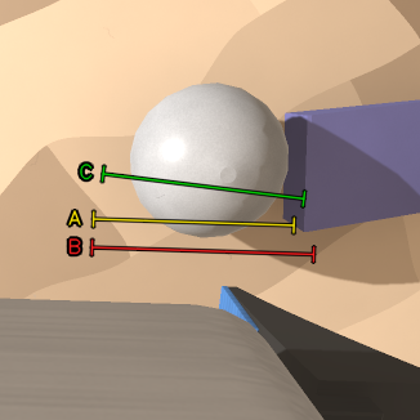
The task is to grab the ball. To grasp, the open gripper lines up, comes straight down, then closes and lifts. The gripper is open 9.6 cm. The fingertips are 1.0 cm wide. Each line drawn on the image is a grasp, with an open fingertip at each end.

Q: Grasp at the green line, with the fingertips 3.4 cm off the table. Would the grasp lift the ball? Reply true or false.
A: true
